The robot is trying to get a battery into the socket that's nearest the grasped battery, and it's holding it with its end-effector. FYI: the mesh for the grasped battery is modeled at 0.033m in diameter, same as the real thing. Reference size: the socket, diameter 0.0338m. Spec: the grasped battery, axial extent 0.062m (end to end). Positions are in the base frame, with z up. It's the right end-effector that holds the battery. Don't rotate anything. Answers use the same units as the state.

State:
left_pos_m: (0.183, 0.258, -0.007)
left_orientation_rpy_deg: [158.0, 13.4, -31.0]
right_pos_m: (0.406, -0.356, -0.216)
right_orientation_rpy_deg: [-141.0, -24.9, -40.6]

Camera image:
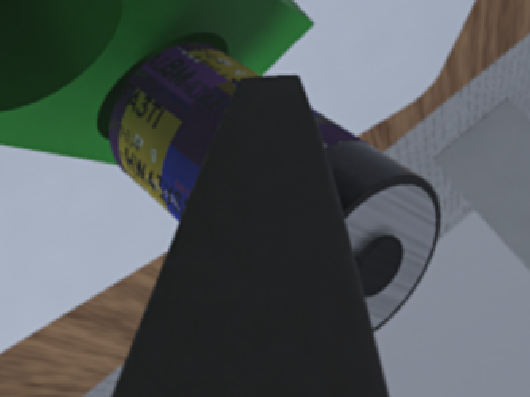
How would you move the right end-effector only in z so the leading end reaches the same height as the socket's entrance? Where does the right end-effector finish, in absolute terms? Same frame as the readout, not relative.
(0.406, -0.356, -0.223)
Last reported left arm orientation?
[158.0, 13.4, -31.0]
